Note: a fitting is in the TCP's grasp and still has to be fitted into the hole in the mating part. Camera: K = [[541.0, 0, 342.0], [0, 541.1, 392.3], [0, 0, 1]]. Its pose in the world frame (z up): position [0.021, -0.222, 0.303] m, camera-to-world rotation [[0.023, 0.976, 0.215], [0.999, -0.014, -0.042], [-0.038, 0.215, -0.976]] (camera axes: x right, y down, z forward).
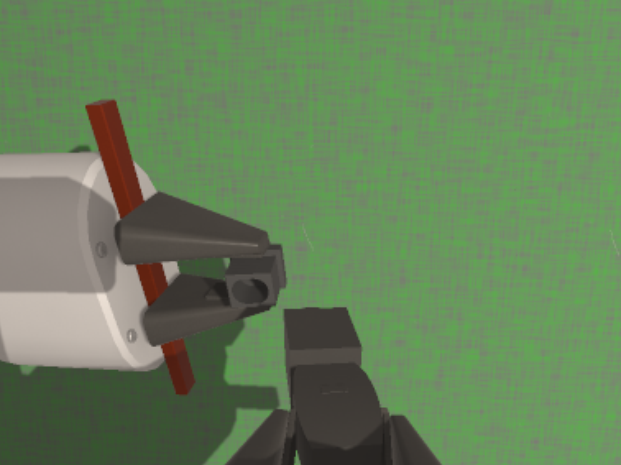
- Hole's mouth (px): [250, 291]
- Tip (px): [310, 318]
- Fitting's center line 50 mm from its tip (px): [329, 396]
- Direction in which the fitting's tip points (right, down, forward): [-0.15, -0.54, 0.83]
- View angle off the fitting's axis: 25°
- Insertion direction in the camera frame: [0.02, -0.61, 0.79]
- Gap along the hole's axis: 6.7 mm
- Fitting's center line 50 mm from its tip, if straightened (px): [297, 410]
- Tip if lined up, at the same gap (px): [247, 300]
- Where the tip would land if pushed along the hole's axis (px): [311, 308]

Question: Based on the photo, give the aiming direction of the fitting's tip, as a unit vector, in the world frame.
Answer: [-0.35, -0.18, -0.92]

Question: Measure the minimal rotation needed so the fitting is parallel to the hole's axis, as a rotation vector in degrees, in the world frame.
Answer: [9, 5, -4]

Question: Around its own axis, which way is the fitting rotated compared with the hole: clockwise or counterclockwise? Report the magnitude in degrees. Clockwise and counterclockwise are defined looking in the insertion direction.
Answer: Clockwise, 6°

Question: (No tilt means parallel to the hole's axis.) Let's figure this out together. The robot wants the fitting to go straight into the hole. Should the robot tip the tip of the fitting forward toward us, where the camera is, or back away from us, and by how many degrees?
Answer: Forward toward us, 8 degrees.

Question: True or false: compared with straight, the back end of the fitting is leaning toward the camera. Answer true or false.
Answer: true

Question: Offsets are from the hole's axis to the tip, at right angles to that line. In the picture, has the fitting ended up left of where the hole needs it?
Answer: No

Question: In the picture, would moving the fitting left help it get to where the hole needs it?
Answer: Yes

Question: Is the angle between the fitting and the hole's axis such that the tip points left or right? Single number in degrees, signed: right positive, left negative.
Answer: -8

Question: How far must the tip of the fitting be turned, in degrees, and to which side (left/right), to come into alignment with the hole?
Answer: 8 degrees, right

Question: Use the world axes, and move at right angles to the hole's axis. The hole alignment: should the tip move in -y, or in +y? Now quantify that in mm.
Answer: -y, 21.1 mm

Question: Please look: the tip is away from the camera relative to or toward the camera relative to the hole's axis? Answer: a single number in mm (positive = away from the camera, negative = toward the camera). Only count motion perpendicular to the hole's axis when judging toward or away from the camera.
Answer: 0.4

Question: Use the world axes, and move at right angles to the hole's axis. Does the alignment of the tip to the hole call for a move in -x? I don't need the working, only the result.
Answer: Yes
